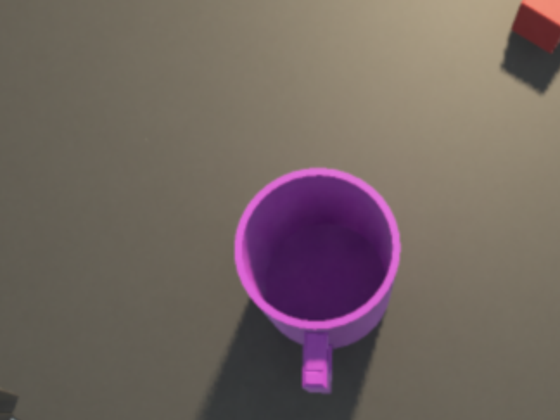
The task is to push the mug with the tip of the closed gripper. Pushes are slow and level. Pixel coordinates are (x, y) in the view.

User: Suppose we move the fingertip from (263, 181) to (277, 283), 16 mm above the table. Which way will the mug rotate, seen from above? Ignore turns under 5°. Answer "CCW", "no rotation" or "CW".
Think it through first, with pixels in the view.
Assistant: In the view, it goes mostly down.
The center of mass is at (322, 280). Projected to the push's height, it's at (324, 288).
The push's line passes left of the center of mass.
Pushing down, left of the center of mass, turns it counterclockwise.
Answer: CCW
